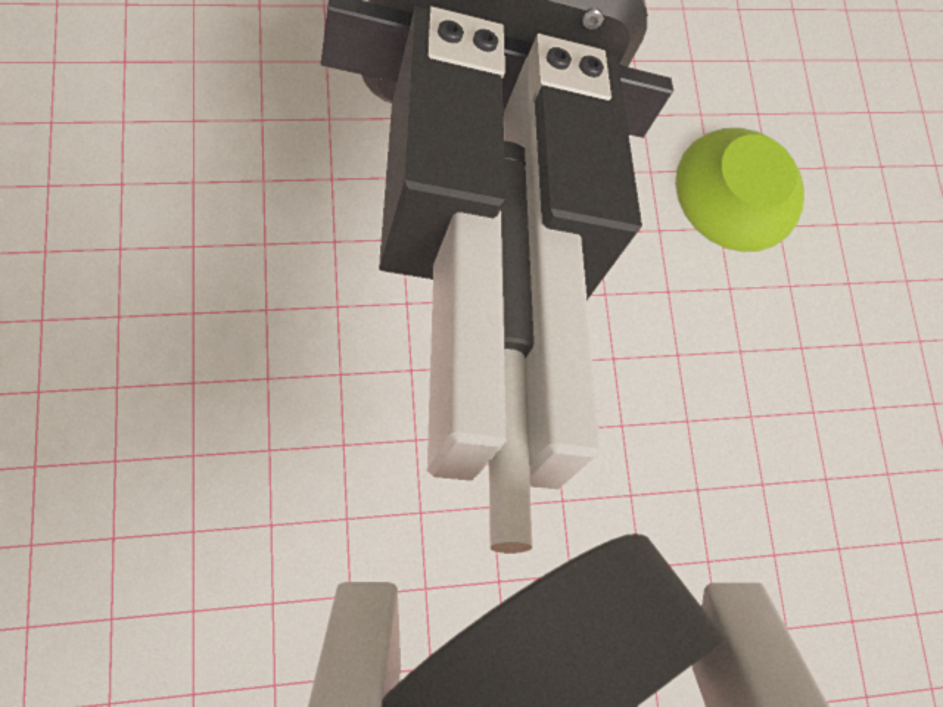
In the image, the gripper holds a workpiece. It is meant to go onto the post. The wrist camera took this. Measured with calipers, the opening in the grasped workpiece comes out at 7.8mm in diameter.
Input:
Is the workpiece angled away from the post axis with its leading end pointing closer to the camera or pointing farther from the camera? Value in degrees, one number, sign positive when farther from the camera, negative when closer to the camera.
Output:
0
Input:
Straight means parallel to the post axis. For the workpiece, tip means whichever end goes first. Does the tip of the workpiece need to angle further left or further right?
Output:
Further right
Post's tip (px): (511, 548)
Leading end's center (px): (509, 633)
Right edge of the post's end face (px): (532, 547)
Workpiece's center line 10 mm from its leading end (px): (545, 691)
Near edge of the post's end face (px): (511, 542)
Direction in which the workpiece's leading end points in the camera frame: [-0.53, -0.72, 0.45]
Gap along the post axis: 14.1 mm
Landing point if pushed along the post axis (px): (507, 545)
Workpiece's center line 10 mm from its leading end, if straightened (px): (511, 702)
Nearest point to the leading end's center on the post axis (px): (513, 634)
